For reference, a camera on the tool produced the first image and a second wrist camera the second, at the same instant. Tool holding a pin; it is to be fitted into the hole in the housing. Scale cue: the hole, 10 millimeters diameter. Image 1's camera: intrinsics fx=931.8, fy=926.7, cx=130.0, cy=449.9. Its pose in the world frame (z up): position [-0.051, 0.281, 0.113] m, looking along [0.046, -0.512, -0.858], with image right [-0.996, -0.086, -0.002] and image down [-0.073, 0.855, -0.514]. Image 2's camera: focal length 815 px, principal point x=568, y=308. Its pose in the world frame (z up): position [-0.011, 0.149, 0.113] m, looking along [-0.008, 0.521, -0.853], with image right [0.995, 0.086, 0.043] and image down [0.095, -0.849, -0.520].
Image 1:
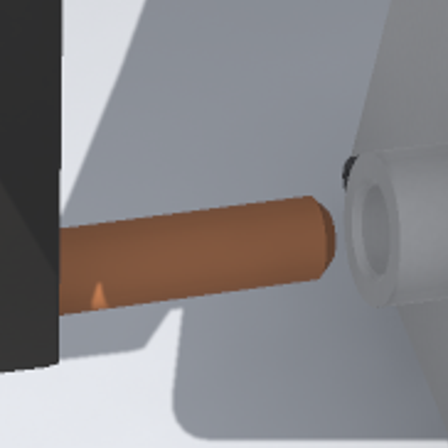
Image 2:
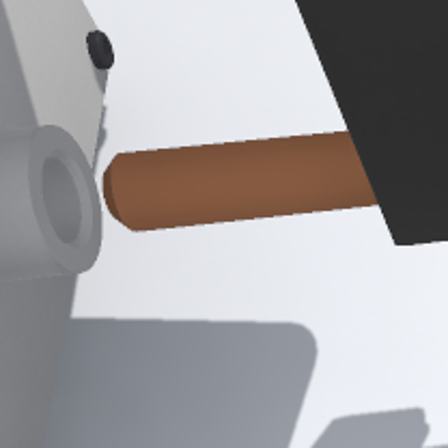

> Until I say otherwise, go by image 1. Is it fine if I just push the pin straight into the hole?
Yes. It's lined up and straight, so push it straight in.
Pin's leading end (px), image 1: x=326, y=236
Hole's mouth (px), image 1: x=370, y=231
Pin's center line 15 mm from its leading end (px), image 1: x=194, y=254
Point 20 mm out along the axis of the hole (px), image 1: x=194, y=253
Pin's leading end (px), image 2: x=113, y=194
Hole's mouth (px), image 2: x=68, y=199
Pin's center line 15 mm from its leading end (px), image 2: x=246, y=180
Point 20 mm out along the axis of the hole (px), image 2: x=246, y=182
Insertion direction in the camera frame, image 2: [-0.99, 0.12, -0.12]
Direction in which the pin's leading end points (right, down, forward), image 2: [-0.98, 0.13, -0.13]
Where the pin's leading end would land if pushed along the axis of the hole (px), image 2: x=68, y=198
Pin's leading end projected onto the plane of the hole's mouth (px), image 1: x=370, y=230

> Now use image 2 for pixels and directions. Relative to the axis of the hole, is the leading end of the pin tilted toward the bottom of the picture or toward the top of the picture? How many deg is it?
0°

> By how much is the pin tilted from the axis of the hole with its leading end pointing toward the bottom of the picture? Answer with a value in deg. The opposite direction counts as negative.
0
